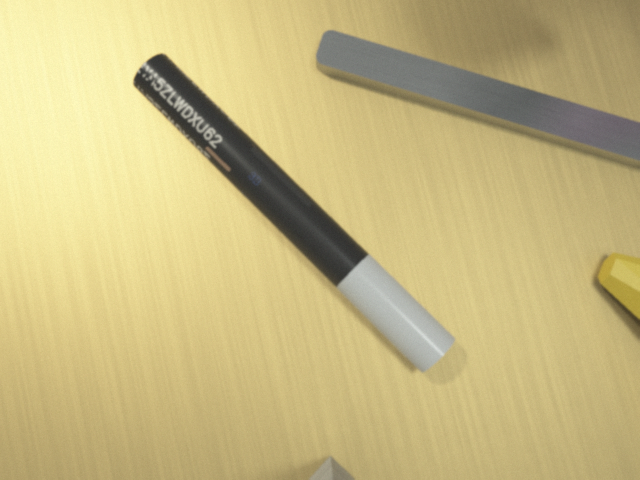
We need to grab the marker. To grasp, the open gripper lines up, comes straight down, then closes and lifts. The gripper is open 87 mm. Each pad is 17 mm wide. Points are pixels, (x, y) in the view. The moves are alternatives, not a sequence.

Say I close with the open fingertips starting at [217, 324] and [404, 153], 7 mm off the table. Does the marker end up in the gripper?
Yes.

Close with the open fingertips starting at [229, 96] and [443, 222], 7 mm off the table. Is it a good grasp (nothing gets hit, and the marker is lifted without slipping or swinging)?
No

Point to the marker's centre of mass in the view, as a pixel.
[291, 210]

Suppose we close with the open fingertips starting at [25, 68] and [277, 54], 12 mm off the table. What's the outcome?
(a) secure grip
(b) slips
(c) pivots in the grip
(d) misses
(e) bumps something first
b

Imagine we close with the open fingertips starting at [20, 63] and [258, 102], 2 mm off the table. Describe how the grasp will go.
It slips out as the fingers close.
